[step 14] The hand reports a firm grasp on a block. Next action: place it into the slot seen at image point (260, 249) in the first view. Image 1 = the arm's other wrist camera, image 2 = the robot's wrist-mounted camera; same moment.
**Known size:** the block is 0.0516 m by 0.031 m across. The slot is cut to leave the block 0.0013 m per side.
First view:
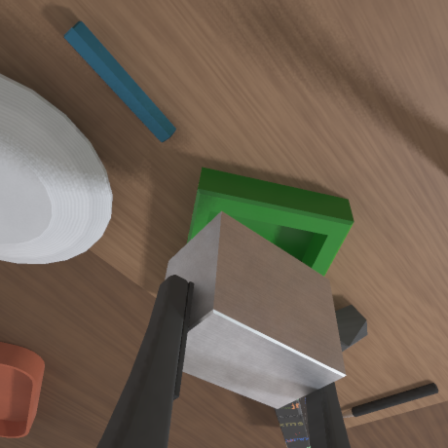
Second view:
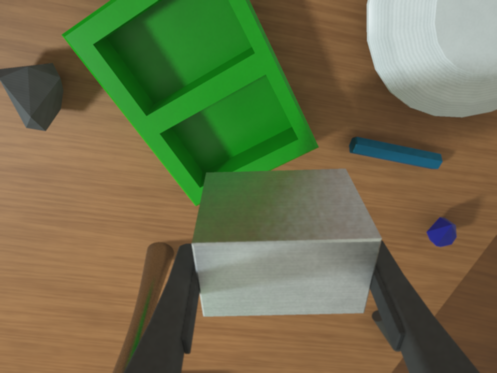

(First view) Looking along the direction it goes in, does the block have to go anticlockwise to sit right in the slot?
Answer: Yes
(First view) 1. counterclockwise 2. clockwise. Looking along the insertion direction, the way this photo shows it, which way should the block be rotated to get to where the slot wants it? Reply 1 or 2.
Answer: 1
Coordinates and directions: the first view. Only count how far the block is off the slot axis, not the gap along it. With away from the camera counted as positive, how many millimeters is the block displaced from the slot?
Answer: -22.6 mm
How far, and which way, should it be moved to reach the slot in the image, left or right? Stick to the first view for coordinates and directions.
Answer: 3.9 mm right
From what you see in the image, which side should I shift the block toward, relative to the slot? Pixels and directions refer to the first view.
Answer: The right
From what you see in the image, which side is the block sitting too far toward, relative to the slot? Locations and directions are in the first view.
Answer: The left
